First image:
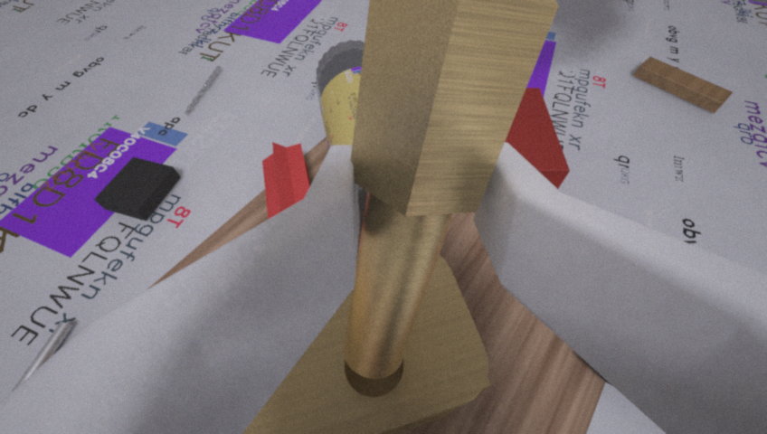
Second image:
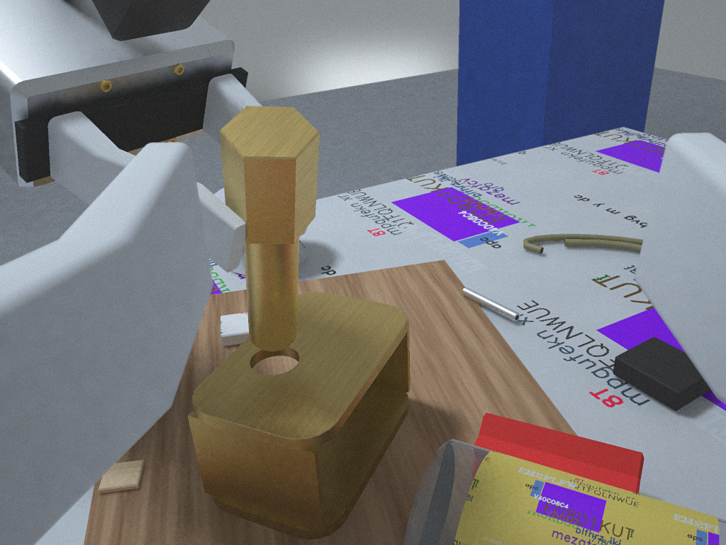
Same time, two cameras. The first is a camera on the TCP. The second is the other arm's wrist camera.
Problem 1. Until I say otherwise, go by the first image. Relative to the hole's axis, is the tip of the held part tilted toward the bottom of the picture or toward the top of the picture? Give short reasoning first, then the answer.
Tip at (373, 349)
50 mm back along its center line: (399, 244)
If it were straight, that would be at (366, 297)
The difference has a component of 58.3 px toward the top of the picture
At about 3.62 px/mm, that's 58.3 / 3.62 = 16.1 mm
Its rear end leans asin(16.1 / 50) = 19° that way, so its tip points toward the bottom of the picture
So: down
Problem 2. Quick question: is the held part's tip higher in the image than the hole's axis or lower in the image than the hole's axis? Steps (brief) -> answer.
Tip at (373, 349), hole at (373, 364)
Gap along the axis ≈ 16.4 mm
Pushed straight in, it lands at (374, 359)
Its miss has a component of 4.6 px toward the top of the picture
Scale that way ≈ 2.71 px/mm
Offset = 4.6 / 2.71 = 1.7 mm
So: higher
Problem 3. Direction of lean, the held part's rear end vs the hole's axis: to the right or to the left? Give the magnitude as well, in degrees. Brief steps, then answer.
Tip at (373, 349)
50 mm back along its center line: (399, 244)
If it were straight, that would be at (366, 297)
The difference has a component of 32.9 px to the right
At about 3.96 px/mm, that's 32.9 / 3.96 = 8.3 mm
Its rear end leans asin(8.3 / 50) = 10° that way, so its tip points to the left
So: right, 10°
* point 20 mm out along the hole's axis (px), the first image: (372, 351)
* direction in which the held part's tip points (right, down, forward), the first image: [-0.16, 0.78, 0.60]
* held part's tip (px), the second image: (272, 332)
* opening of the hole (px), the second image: (274, 360)
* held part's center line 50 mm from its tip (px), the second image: (271, 256)
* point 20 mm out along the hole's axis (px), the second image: (269, 323)
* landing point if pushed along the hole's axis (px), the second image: (276, 361)
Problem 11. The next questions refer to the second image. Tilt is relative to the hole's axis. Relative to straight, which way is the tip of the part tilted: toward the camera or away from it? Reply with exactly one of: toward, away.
away
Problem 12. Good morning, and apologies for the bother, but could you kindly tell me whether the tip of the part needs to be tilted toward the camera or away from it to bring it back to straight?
Toward
